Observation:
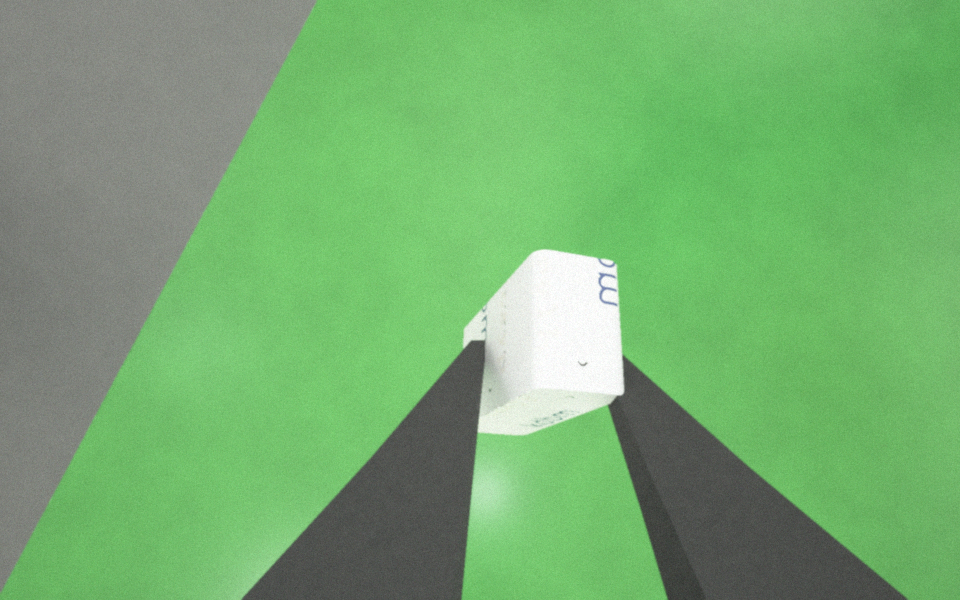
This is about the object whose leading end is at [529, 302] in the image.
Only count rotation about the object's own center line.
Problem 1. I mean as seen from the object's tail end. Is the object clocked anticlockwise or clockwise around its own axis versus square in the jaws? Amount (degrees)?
19.1 degrees clockwise
